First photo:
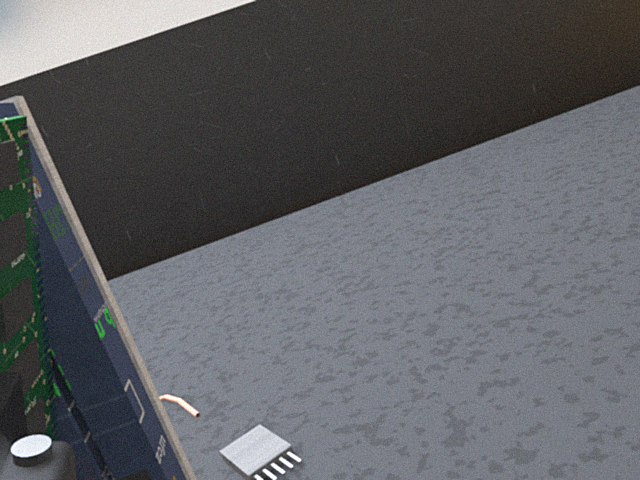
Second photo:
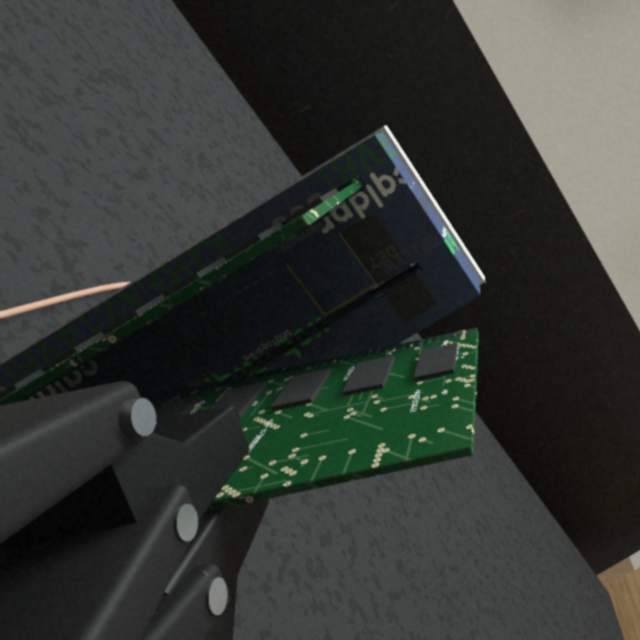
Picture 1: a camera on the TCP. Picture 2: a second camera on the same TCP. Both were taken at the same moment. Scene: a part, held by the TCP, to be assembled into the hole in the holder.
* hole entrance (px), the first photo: (44, 352)
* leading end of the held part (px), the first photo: (44, 324)
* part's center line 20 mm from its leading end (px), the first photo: (10, 364)
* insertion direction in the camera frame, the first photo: [-0.11, -0.24, 0.97]
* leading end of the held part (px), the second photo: (279, 371)
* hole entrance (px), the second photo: (246, 371)
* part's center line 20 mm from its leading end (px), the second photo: (246, 411)
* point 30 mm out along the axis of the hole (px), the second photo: (191, 436)
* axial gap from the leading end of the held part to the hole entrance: 1.7 mm
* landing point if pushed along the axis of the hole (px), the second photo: (281, 368)
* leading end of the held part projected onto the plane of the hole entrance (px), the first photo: (46, 321)
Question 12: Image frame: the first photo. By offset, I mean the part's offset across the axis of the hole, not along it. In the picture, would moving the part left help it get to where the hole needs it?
Yes
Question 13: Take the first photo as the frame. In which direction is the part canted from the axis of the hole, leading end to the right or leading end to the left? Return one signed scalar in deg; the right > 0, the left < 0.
0.8
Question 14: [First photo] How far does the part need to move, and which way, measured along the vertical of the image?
7.6 mm toward the bottom
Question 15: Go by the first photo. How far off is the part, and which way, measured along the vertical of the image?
7.6 mm toward the top
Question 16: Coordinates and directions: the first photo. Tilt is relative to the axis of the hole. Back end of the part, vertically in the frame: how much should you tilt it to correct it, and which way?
1.9°, up
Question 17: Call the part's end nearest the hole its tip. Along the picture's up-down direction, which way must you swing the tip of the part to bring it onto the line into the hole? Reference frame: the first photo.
Downward
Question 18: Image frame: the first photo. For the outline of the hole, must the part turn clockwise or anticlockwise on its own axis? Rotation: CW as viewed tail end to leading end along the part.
anticlockwise
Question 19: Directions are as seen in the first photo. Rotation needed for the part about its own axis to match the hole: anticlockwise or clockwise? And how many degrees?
anticlockwise, 19.8°
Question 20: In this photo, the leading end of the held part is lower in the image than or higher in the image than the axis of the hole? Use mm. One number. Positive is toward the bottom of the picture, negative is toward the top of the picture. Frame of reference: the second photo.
-0.2
